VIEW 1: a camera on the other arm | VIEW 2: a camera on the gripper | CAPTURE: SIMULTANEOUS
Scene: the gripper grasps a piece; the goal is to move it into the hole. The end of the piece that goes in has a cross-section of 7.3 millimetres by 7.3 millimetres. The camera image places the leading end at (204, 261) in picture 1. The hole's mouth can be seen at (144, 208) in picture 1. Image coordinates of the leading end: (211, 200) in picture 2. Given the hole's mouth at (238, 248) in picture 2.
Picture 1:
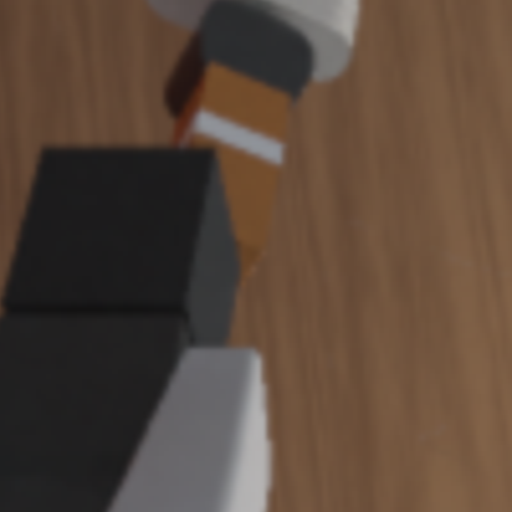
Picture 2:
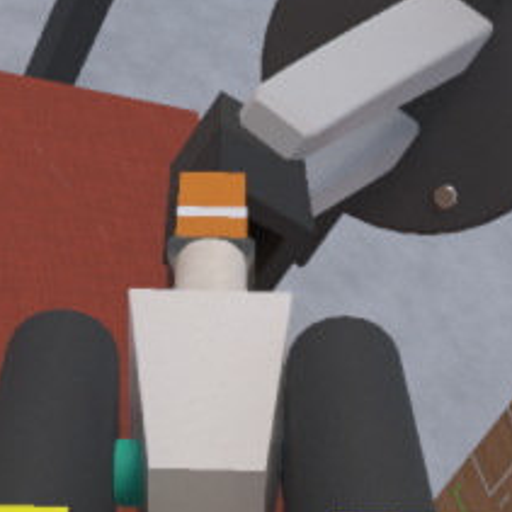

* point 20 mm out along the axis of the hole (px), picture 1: (181, 39)
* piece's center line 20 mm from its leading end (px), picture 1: (236, 93)
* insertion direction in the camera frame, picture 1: [0.00, 0.76, -0.65]
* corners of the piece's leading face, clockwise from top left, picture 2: (180, 170), (244, 172), (242, 229), (179, 228)
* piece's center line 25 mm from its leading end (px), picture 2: (209, 304)
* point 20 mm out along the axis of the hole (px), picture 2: (240, 335)
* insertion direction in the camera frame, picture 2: [0.02, -0.32, 0.95]
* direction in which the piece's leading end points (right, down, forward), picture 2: [0.02, -0.32, 0.95]
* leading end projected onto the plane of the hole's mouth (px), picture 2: (211, 199)
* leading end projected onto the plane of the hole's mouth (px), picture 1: (203, 262)
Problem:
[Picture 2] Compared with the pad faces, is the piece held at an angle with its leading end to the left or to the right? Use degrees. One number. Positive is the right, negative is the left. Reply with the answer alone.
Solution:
0
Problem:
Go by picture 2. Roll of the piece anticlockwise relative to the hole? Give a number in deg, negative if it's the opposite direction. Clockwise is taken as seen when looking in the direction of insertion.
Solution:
+31
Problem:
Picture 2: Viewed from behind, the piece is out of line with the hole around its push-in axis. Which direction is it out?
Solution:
Counterclockwise
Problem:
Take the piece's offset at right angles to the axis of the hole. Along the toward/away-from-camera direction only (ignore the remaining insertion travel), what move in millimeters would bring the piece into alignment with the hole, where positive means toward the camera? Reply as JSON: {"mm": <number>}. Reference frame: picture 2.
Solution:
{"mm": -6.3}
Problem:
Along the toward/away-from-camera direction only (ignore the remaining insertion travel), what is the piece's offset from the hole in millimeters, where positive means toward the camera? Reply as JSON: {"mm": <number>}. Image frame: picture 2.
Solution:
{"mm": 6.3}
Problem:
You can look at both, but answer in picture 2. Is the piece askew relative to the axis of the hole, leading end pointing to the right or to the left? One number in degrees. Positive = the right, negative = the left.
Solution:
0
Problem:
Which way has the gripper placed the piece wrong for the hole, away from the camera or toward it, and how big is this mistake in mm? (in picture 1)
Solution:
Away from the camera, 4.6 mm.
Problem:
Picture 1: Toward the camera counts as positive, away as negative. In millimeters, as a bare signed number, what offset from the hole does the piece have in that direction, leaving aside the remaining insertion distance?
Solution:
-4.6
